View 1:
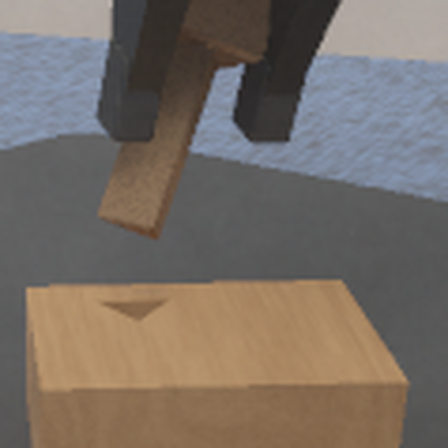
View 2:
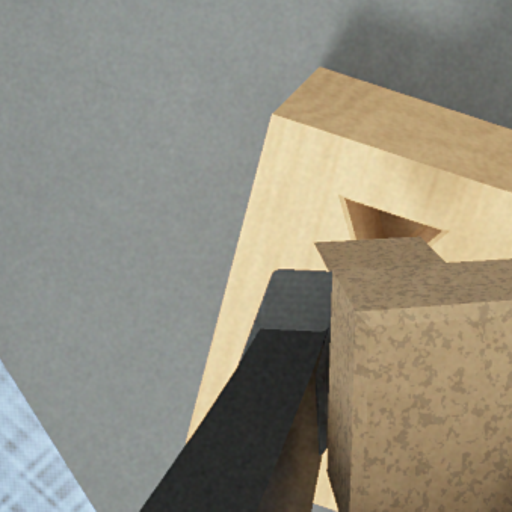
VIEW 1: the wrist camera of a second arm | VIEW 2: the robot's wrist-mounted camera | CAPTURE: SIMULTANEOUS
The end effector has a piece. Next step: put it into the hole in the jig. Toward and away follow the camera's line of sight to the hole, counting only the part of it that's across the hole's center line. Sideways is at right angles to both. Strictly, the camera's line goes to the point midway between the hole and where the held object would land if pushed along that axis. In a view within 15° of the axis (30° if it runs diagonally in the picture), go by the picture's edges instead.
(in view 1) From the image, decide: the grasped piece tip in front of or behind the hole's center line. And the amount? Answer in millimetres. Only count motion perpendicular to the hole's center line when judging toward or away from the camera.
3.3 mm behind

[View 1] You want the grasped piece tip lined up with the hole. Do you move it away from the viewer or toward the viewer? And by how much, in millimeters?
3.3 mm toward

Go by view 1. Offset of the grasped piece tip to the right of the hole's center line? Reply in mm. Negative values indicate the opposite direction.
-0.4

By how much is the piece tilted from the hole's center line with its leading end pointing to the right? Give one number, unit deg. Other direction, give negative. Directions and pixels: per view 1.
-17

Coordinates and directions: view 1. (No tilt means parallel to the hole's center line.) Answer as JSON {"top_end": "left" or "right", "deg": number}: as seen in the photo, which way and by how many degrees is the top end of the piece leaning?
{"top_end": "right", "deg": 17}

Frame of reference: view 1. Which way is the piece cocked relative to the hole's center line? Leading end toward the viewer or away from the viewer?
toward

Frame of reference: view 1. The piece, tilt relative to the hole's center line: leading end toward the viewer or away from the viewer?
toward

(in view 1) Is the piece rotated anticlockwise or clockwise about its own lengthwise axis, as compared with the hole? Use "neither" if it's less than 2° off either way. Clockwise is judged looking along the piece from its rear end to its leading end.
anticlockwise
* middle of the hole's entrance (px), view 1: [134, 305]
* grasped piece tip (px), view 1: [135, 230]
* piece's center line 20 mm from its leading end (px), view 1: [170, 127]
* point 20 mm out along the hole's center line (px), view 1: [138, 203]
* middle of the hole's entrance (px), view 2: [384, 242]
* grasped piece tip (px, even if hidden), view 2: [366, 269]
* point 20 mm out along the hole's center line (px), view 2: [347, 316]
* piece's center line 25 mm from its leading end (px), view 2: [405, 328]
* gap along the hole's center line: 13.9 mm
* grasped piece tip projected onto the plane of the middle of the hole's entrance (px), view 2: [390, 222]
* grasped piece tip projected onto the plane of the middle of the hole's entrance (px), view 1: [132, 300]
